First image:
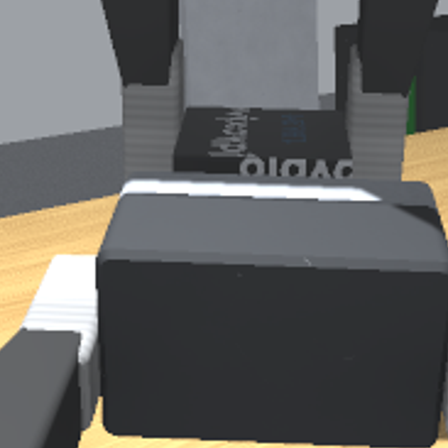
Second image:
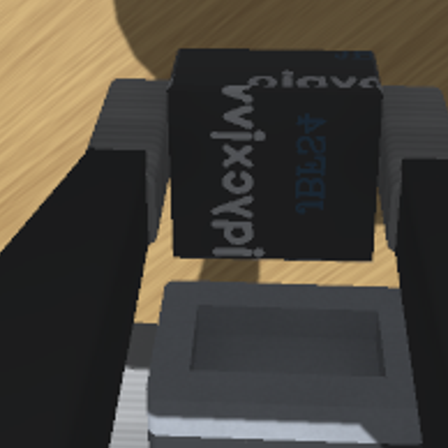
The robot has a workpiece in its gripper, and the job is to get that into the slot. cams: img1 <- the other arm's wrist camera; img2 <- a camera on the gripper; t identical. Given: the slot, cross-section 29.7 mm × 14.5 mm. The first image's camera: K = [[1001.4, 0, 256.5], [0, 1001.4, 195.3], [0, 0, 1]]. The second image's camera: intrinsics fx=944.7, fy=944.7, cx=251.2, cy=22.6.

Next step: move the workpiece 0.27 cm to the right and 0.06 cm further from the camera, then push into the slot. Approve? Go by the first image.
Not yet. Tilt the workpiece's tail end 2.1 degrees nearer to the camera, pivoting on its leading end. Then make that move, and slide it straight in.
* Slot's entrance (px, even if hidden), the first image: [275, 262]
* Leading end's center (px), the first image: [261, 197]
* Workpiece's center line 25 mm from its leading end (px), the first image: [263, 146]
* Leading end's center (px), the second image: [273, 235]
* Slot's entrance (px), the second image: [287, 339]
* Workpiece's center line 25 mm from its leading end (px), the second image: [274, 83]
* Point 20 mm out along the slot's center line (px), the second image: [291, 235]
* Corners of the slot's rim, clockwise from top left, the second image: [197, 304], [377, 310], [386, 377], [189, 370]
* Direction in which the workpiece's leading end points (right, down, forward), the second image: [0.00, 0.93, 0.38]
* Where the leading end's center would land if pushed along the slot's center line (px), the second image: [270, 341]
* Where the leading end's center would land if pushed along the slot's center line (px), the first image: [256, 257]

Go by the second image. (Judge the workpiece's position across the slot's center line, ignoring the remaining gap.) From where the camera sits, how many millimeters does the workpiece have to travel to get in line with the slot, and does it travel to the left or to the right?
2.7 mm, to the right

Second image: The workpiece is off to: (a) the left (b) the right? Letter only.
a
